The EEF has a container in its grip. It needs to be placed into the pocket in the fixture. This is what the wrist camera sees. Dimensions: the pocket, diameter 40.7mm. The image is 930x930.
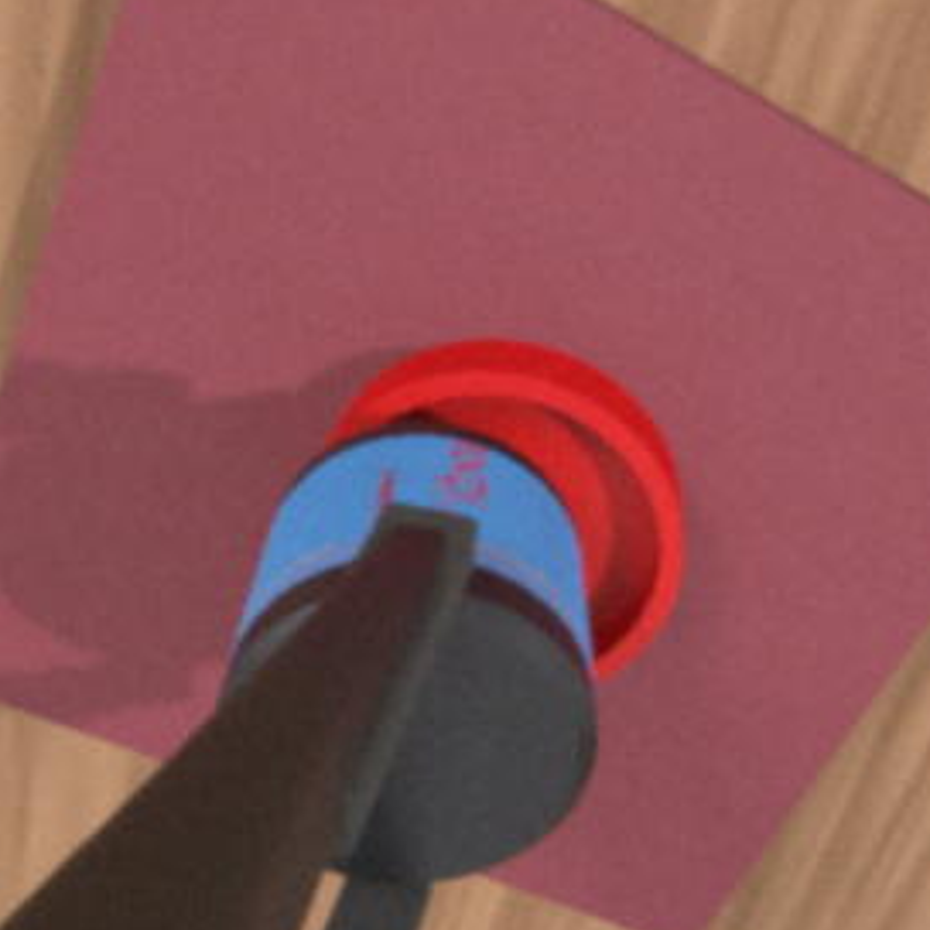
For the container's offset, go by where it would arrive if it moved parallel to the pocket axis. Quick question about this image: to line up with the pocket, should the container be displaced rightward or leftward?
It should be displaced rightward.
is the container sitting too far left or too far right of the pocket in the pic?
too far left
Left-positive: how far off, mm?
7.4 mm
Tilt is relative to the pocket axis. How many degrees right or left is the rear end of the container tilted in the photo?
6.0° right.
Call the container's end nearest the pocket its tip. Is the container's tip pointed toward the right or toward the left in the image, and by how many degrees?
Toward the left, 6.0°
